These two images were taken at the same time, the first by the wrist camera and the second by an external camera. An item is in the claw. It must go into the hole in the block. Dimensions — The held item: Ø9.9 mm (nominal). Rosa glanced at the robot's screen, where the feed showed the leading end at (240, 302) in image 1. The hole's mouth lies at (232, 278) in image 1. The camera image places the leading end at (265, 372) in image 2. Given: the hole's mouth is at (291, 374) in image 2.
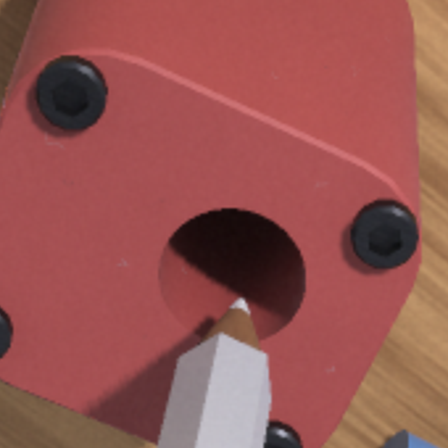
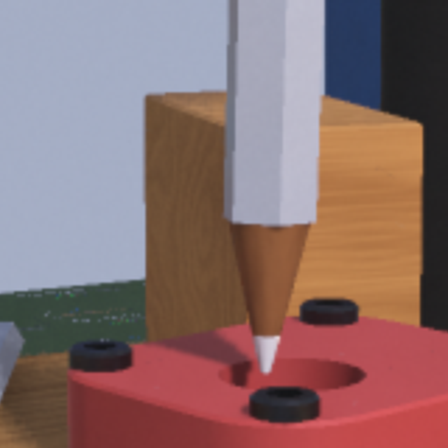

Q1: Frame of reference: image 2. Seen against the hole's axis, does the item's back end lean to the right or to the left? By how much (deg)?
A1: Right, 2°
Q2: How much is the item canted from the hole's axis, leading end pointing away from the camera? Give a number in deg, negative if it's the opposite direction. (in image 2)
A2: -2
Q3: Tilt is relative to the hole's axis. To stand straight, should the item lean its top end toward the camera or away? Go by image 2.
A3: toward
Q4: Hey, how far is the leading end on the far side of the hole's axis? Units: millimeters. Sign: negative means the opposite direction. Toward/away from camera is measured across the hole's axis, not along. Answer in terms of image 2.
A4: 0
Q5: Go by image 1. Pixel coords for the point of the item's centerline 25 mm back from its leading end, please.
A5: (215, 427)
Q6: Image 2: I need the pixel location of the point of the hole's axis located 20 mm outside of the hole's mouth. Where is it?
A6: (292, 180)
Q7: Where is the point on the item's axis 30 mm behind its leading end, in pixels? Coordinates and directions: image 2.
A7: (273, 78)
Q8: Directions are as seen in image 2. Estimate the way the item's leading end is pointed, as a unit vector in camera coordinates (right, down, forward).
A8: [-0.02, 0.99, 0.17]
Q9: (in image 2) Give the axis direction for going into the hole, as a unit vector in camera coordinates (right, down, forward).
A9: [0.01, 0.98, 0.20]
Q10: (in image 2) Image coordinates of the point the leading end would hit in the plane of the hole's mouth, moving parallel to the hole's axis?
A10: (265, 373)
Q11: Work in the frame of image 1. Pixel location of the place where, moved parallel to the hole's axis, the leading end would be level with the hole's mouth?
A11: (240, 301)
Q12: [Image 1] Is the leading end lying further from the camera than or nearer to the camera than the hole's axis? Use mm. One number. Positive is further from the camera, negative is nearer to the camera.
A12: +2
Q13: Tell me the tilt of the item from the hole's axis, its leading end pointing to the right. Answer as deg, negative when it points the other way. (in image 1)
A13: +3
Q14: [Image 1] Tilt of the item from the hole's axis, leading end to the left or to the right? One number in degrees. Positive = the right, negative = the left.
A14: +3
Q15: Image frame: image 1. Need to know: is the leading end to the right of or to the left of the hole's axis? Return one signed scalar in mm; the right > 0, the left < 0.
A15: +1
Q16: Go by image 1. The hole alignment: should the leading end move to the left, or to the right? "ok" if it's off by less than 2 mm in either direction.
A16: ok
